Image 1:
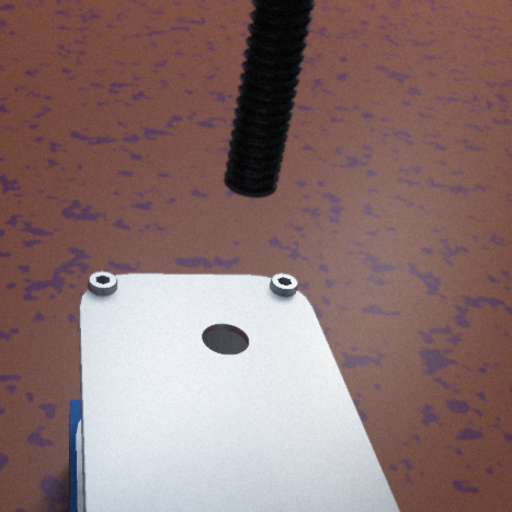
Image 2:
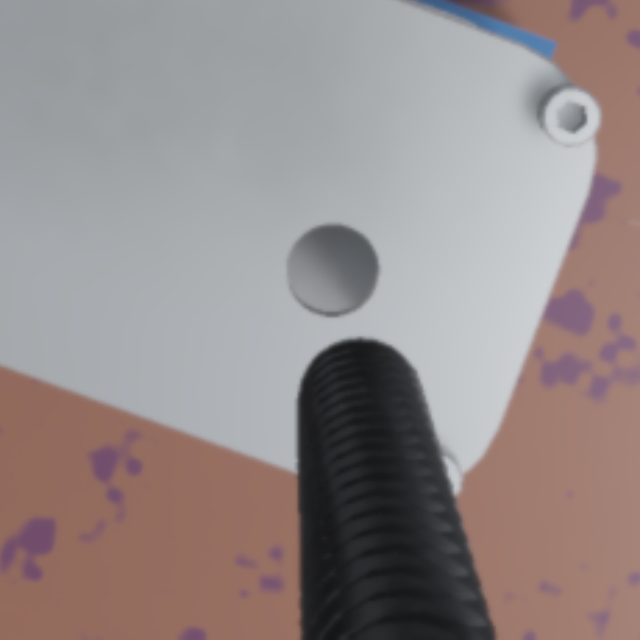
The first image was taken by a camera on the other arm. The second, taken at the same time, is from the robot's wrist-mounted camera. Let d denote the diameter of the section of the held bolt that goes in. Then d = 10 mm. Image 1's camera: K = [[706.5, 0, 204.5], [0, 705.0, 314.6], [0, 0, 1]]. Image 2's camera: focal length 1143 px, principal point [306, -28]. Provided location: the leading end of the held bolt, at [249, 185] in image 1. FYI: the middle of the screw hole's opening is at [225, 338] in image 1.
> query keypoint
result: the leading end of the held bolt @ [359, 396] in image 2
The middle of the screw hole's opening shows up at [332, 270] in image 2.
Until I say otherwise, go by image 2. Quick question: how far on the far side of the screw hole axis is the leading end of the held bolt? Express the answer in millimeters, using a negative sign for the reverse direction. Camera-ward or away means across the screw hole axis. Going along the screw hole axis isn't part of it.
-0.4
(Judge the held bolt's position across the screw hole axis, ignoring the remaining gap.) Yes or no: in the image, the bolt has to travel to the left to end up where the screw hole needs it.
Yes
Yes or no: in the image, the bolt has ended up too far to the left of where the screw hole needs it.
No
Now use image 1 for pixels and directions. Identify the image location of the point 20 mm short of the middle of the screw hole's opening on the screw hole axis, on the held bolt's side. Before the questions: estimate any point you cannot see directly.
[240, 261]
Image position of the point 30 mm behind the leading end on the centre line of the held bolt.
[281, 12]
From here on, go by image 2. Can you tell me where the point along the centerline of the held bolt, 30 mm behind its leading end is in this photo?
[395, 627]
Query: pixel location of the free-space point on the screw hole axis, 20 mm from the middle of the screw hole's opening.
[341, 332]
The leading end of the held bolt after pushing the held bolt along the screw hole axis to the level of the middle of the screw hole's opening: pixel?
[338, 265]
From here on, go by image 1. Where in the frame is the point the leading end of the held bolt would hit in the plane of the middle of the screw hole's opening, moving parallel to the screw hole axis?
[221, 337]
